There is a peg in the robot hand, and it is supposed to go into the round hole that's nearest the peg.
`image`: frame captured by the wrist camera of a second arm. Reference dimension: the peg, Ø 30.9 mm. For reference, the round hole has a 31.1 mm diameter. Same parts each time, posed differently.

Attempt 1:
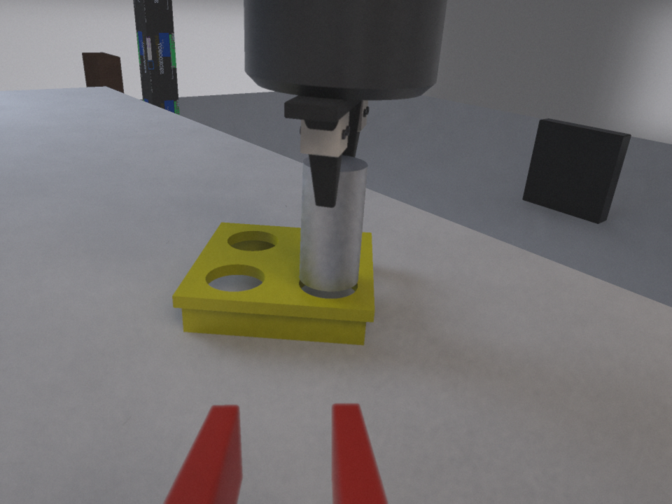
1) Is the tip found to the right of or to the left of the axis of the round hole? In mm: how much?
0.0 mm
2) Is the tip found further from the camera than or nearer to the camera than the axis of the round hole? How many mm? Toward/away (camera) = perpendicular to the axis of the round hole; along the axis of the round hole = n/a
0.0 mm
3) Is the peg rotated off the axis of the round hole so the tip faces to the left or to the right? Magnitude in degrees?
0.0°
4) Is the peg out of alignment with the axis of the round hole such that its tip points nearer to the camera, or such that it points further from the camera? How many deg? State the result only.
0.0°
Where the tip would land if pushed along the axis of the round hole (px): [328, 283]
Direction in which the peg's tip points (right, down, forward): [-0.05, 0.90, 0.42]

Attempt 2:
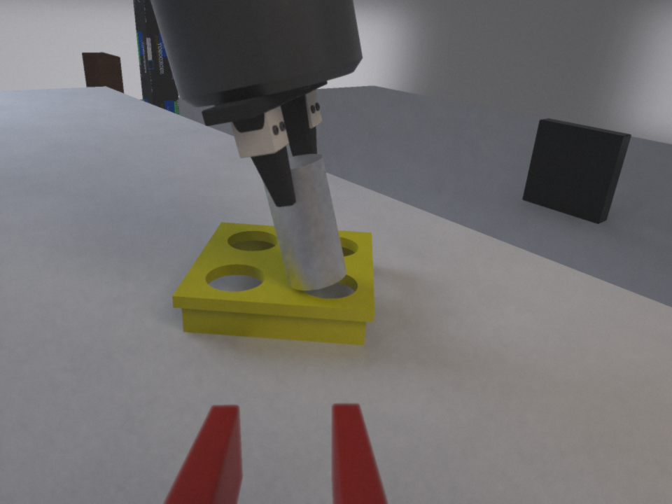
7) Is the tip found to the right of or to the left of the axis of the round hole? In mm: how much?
Left, 5.8 mm
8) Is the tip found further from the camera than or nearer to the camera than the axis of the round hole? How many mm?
Nearer, 0.3 mm
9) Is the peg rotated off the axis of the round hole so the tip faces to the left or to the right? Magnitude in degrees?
Right, 14.5°
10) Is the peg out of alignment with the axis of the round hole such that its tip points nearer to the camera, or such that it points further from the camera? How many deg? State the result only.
Nearer, 3.3°
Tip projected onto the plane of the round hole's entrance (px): [317, 283]
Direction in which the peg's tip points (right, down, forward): [0.20, 0.91, 0.36]

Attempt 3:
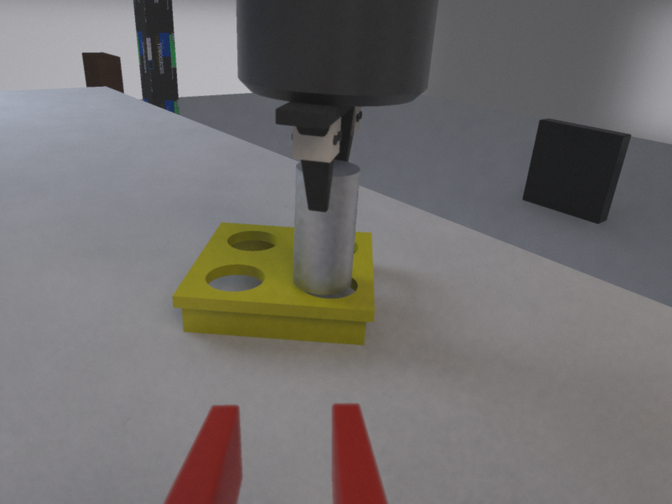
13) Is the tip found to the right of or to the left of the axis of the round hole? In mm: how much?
Left, 3.4 mm
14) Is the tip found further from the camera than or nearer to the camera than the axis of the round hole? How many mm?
Further, 0.9 mm
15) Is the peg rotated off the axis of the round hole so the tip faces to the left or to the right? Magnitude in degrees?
Left, 0.1°
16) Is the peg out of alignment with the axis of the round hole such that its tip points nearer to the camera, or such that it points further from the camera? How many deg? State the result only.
Nearer, 0.2°
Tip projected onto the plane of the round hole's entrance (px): [322, 282]
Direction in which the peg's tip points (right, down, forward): [-0.06, 0.91, 0.42]

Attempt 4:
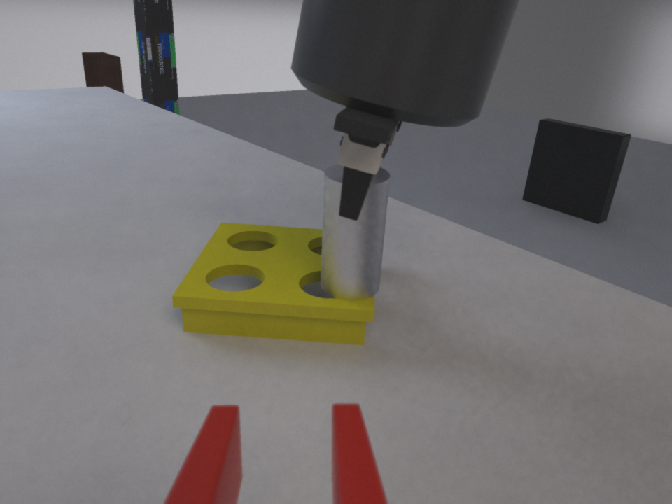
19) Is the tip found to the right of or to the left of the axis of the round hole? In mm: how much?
Right, 11.4 mm
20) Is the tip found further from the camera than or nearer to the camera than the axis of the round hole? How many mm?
Nearer, 1.1 mm
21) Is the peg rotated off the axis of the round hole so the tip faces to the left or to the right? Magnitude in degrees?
Right, 0.7°
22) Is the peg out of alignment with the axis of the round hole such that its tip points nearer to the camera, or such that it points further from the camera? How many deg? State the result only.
Further, 3.4°
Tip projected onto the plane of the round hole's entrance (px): [349, 286]
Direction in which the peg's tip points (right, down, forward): [-0.04, 0.88, 0.48]

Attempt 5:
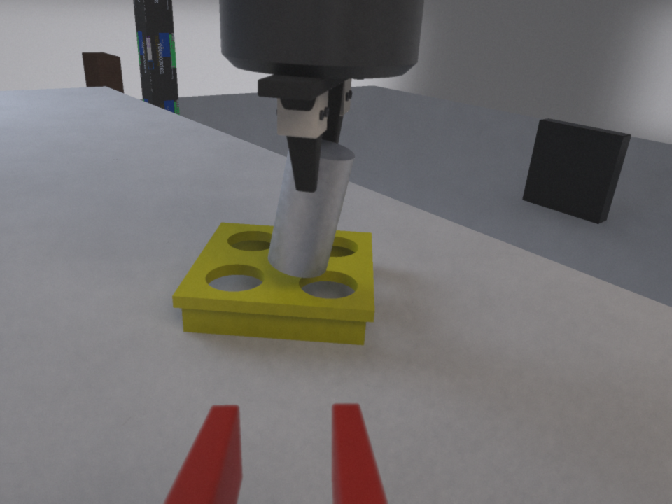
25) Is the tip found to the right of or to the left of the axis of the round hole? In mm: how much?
Left, 16.6 mm
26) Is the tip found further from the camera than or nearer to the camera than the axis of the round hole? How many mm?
Nearer, 0.4 mm
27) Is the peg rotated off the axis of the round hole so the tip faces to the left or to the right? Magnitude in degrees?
Left, 9.6°
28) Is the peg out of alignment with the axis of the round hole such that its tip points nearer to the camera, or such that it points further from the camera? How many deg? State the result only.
Further, 2.6°
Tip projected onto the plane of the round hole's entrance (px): [296, 283]
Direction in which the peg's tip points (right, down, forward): [-0.22, 0.86, 0.45]
